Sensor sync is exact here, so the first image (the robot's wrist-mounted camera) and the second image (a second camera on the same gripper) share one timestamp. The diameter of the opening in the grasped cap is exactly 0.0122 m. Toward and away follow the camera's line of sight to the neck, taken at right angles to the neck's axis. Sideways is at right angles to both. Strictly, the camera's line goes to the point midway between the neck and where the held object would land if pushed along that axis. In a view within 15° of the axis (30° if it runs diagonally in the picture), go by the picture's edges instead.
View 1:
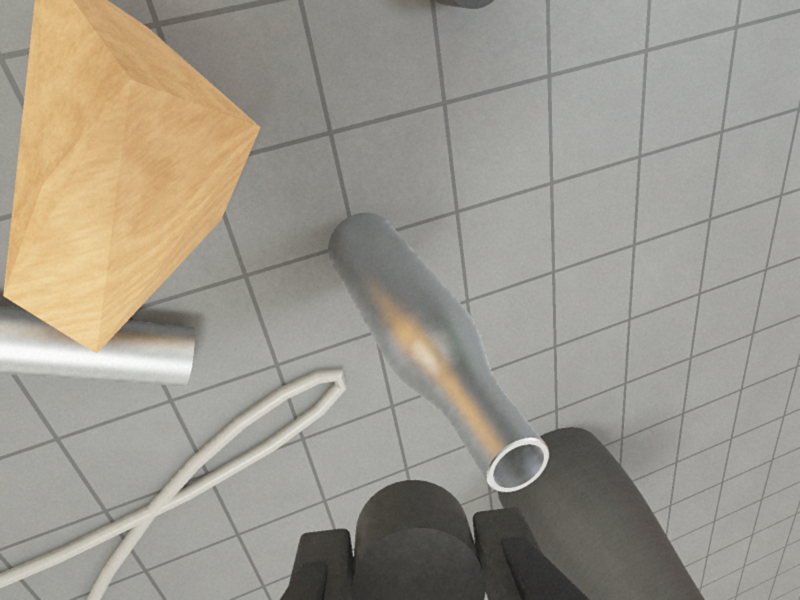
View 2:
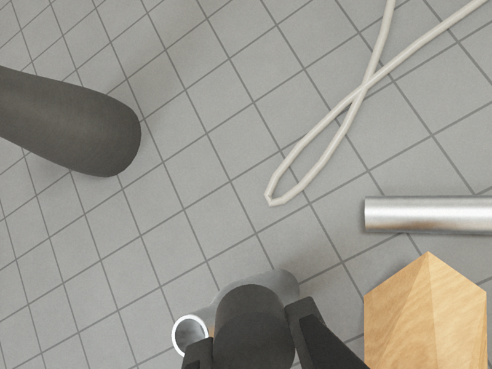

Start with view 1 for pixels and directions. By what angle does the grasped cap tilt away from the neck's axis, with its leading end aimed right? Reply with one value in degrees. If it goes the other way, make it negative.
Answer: 6
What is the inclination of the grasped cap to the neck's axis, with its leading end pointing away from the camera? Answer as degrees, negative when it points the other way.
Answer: 27
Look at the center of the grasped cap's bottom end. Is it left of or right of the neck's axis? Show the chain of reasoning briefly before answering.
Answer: Leading end at (412, 532), neck at (518, 466)
Gap along the axis ≈ 5.6 mm
Pushed straight on, it lands at (400, 504)
Its miss has a component of 122.1 px left
Scale that way ≈ 6.11 px/mm
Offset = 122.1 / 6.11 = 20.0 mm
Final answer: left
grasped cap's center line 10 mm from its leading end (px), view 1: (416, 571)
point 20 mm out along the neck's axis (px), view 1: (589, 566)
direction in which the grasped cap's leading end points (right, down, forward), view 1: [-0.04, -0.13, 0.99]
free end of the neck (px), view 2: (189, 336)
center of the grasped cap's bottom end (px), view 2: (250, 317)
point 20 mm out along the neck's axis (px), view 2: (145, 359)
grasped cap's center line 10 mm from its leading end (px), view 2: (253, 339)
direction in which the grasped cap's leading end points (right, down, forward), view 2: [-0.04, -0.13, 0.99]
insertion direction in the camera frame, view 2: [0.35, 0.14, 0.93]
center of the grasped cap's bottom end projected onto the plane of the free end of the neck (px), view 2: (257, 312)
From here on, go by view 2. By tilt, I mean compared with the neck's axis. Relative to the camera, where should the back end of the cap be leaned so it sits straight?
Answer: Away from the camera
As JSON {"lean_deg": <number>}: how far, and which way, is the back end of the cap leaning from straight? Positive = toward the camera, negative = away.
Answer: {"lean_deg": 12}
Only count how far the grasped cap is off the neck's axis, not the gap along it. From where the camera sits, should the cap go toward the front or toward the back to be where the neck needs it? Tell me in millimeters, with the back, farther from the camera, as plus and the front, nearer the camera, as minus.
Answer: +21.0 mm
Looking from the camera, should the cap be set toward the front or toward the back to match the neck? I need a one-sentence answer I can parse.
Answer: It should be set toward the back.
